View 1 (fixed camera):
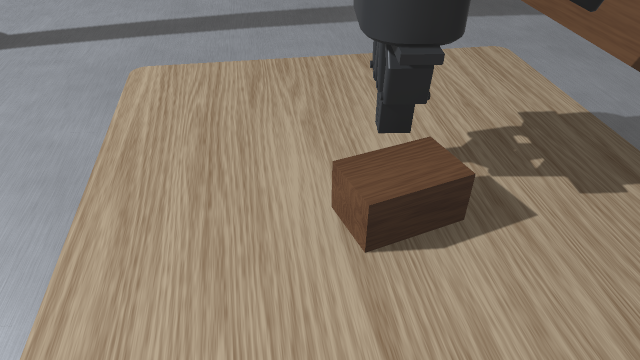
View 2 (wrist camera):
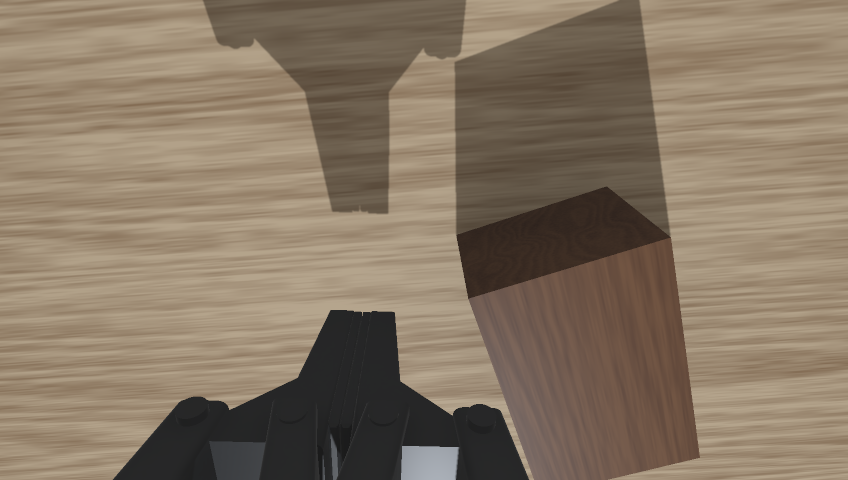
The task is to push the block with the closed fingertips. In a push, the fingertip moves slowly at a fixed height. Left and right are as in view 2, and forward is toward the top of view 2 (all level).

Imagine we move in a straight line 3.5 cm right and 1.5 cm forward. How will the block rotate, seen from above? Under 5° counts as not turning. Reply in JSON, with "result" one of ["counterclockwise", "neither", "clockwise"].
{"result": "clockwise"}

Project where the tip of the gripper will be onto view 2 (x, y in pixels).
(520, 289)

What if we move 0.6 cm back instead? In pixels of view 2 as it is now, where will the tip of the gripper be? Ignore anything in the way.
(364, 369)

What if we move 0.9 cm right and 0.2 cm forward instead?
(401, 341)
